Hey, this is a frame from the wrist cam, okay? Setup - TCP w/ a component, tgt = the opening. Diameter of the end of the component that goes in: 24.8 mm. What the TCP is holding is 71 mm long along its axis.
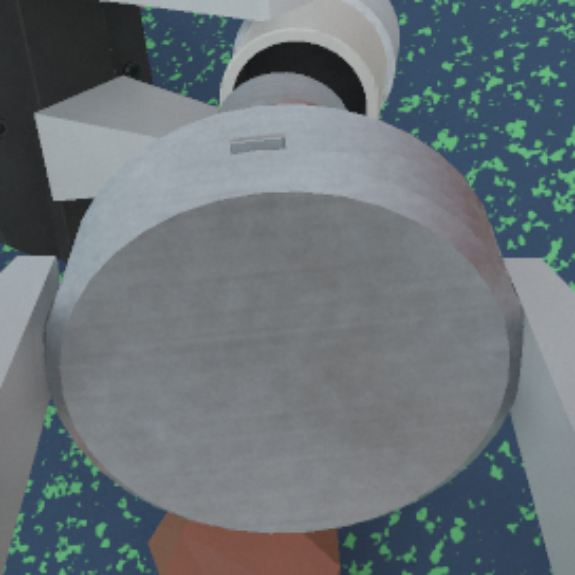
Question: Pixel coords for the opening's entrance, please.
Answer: (298, 105)

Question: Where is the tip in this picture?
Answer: (282, 136)

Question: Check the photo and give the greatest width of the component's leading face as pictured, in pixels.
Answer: 134 px

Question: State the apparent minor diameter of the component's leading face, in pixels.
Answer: 122 px

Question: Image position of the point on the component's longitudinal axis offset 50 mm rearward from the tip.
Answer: (283, 282)

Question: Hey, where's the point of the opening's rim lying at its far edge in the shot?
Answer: (278, 163)

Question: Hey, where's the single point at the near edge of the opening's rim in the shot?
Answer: (320, 45)

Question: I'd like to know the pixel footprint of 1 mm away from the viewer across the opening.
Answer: 5.0

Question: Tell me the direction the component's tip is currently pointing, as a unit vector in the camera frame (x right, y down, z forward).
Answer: [0.01, -0.40, 0.92]

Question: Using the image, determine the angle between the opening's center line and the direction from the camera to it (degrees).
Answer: 23.5°

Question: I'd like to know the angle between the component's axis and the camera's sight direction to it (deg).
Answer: 23.4°

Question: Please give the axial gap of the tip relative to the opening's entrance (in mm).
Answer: 11.4 mm

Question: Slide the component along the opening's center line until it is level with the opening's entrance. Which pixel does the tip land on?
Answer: (291, 111)

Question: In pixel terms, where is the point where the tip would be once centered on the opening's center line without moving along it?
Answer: (290, 130)

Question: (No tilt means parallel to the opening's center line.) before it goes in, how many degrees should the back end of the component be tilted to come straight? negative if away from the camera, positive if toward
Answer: -3.1°

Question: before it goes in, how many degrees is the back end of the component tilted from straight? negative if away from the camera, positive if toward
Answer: +3.1°

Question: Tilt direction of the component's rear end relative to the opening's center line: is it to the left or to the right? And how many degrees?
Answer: right, 7.8°

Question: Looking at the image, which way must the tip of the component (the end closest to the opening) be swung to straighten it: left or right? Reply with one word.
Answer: right

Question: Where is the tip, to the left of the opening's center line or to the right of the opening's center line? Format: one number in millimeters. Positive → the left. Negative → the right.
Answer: 0.9

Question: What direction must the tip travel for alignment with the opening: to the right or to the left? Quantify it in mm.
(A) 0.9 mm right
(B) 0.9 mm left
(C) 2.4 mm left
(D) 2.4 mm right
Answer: A

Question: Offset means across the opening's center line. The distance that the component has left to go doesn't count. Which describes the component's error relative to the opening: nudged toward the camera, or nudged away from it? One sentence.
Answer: It's nudged away from the camera.

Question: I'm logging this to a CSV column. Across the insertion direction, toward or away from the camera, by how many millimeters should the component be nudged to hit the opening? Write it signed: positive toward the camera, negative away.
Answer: 1.5
